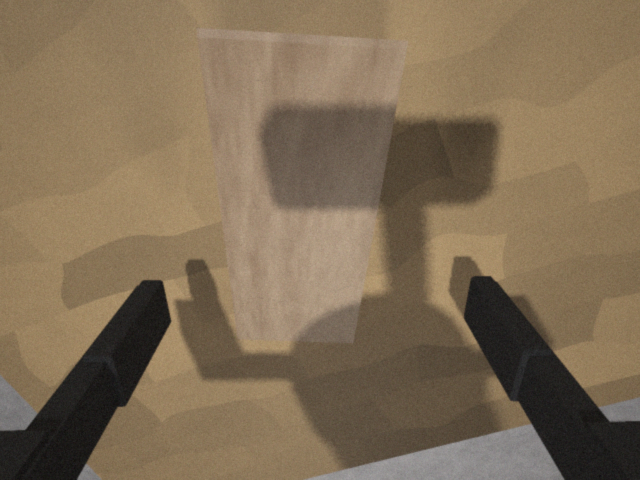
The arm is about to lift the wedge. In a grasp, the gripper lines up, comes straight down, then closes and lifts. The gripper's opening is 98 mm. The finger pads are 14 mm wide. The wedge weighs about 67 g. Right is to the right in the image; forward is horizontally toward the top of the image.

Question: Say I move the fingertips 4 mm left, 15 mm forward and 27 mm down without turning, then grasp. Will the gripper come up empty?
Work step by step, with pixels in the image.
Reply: Open fingertips: (174, 227) and (435, 224)
Their height above the table: 6 mm
Way in: clear.
The fingers overlap it by 14 mm from their tips.
Width at the pads: 51 mm
Once gripped, the pads press on it head-on.
Weight: about 67 g
Center of mass: (300, 180), 19 mm horizontally from the middle of where it's gripped
The pads can hold that.
Answer: No.
